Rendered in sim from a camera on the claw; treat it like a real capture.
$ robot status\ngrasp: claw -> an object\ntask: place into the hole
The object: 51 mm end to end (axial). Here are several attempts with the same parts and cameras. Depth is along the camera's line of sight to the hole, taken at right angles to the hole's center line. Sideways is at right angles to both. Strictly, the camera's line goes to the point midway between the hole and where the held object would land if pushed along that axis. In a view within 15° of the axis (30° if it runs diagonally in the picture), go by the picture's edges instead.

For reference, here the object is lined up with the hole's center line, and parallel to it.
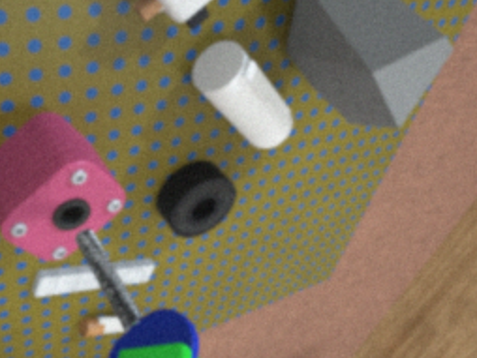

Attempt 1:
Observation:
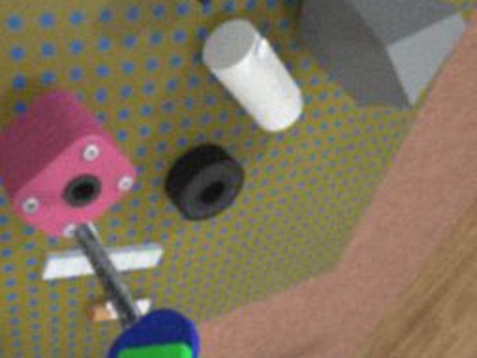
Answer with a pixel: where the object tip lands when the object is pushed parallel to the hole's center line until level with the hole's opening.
(67, 202)
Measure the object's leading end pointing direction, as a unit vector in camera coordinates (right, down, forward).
[-0.47, -0.67, 0.57]

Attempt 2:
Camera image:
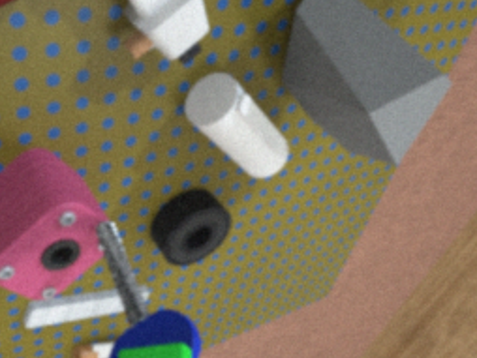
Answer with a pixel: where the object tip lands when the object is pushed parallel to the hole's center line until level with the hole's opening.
(103, 226)
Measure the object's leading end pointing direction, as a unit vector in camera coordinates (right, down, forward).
[-0.34, -0.68, 0.65]

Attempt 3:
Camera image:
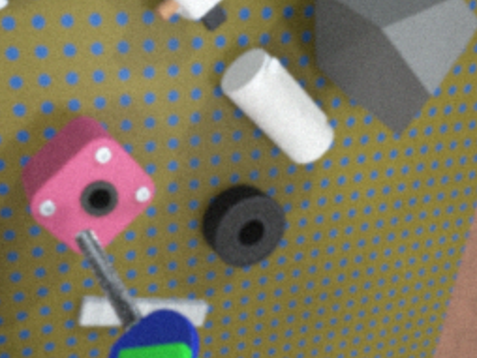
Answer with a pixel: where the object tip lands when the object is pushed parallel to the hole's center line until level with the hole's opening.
(76, 218)
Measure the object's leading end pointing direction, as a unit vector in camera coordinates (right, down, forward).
[-0.47, -0.62, 0.62]

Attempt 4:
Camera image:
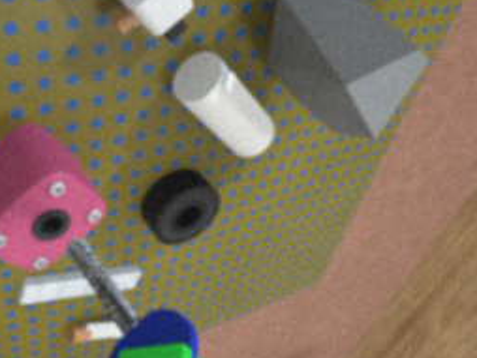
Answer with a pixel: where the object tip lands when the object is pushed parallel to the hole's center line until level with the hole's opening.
(61, 219)
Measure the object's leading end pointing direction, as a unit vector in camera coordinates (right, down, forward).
[-0.53, -0.57, 0.63]

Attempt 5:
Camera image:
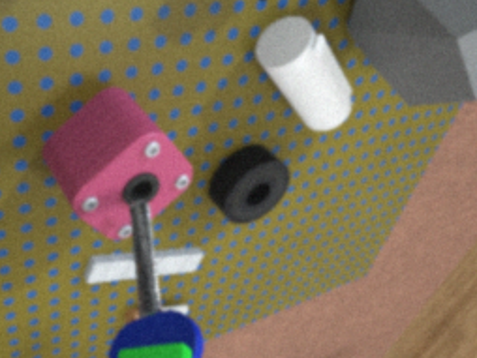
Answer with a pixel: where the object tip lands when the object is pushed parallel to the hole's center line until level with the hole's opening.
(132, 197)
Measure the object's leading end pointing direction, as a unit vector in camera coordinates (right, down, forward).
[-0.11, -0.80, 0.59]
